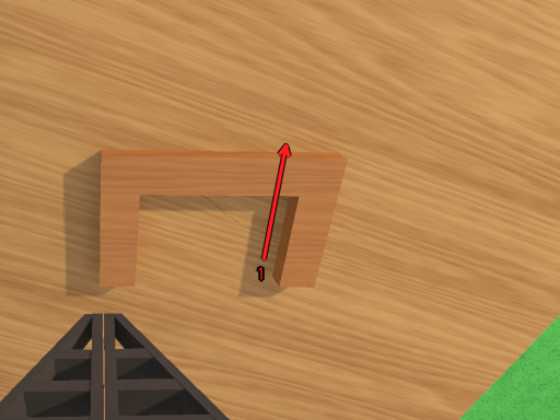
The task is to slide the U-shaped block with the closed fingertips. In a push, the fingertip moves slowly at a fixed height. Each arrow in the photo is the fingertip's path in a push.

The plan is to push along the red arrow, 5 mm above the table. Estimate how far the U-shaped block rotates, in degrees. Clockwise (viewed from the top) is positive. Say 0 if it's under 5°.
-18
